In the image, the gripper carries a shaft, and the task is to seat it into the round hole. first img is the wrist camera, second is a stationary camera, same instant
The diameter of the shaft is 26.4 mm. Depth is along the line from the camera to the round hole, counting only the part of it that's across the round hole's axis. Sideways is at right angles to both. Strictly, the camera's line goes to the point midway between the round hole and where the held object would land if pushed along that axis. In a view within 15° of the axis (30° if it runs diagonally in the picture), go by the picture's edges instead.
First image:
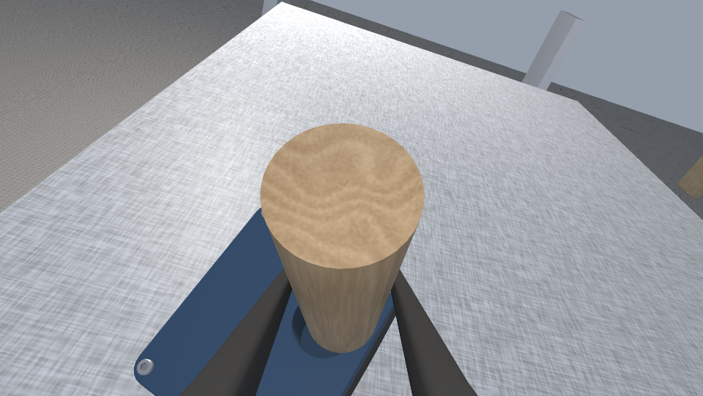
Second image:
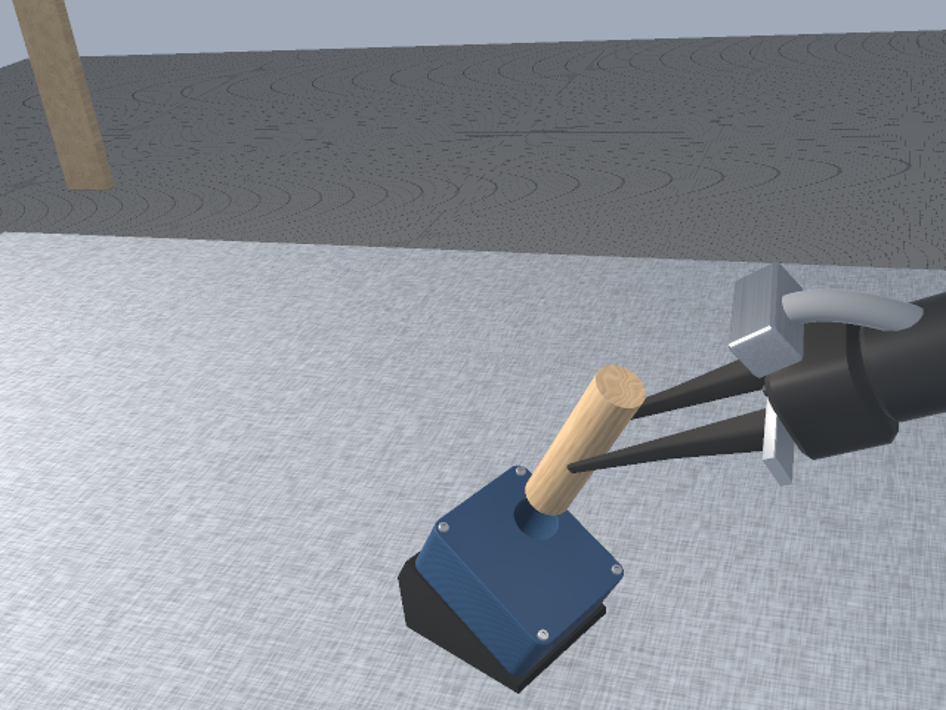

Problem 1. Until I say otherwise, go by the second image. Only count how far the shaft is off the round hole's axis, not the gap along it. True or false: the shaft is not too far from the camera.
False

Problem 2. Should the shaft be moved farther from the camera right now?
No

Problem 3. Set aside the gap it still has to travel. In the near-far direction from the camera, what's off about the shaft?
It's too far from the camera.
